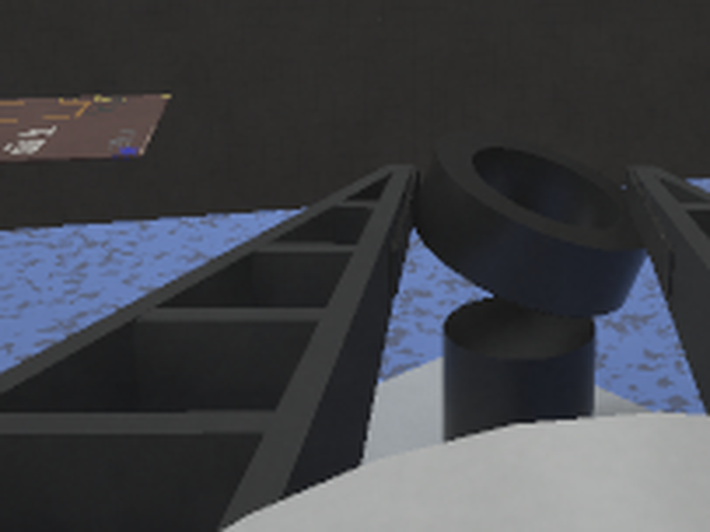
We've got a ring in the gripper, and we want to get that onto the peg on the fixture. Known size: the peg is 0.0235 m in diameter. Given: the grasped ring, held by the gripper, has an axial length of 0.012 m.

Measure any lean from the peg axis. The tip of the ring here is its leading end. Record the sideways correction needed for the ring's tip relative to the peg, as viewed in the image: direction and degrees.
Right, 20°
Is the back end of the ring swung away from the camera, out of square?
No
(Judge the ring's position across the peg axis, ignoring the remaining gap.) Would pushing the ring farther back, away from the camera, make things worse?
Yes
